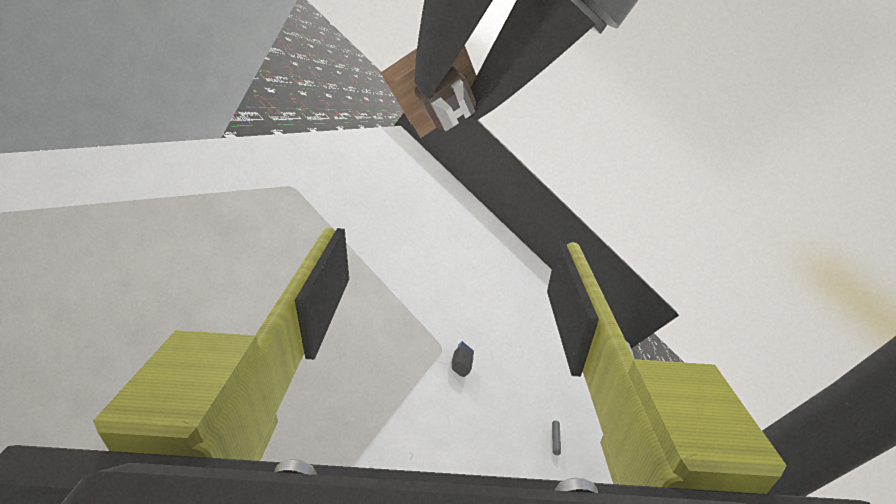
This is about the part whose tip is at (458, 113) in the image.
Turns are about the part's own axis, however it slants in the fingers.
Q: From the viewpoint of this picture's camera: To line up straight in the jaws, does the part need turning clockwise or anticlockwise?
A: anticlockwise

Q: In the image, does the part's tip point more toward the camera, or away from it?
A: toward
